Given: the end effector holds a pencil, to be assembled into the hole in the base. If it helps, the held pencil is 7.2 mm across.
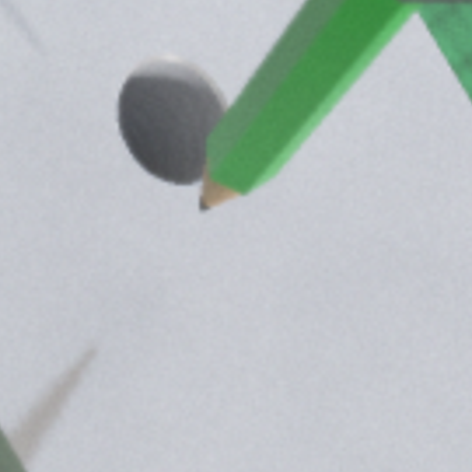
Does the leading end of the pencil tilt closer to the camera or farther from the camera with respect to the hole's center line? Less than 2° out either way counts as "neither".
Farther
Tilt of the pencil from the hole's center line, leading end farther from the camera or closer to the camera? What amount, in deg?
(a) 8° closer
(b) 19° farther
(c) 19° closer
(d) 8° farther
b
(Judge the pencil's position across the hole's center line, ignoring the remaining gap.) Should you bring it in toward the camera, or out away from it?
Out away from it
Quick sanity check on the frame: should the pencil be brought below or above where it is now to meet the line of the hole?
Above
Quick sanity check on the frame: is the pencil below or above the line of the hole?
Below
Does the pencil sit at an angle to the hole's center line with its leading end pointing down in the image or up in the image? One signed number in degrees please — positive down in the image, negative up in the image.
10
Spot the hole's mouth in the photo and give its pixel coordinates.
(175, 120)
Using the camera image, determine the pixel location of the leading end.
(202, 208)
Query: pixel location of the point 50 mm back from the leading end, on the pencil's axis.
(335, 36)
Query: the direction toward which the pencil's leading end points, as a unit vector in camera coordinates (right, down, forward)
[-0.13, 0.35, 0.93]
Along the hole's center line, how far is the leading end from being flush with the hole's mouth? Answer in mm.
9 mm
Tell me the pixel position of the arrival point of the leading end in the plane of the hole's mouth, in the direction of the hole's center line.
(151, 231)
